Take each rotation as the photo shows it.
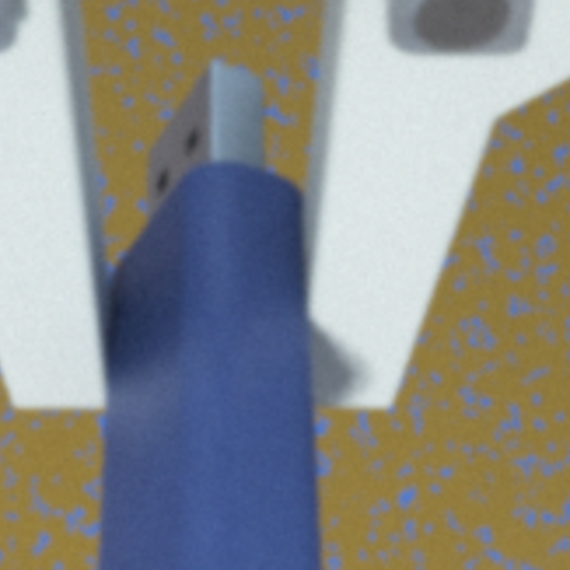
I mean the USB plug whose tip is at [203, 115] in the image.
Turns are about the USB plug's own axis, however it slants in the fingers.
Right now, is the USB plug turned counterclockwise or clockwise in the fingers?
Clockwise
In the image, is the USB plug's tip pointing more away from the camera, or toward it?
Away
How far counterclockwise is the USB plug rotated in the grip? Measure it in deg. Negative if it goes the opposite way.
-26
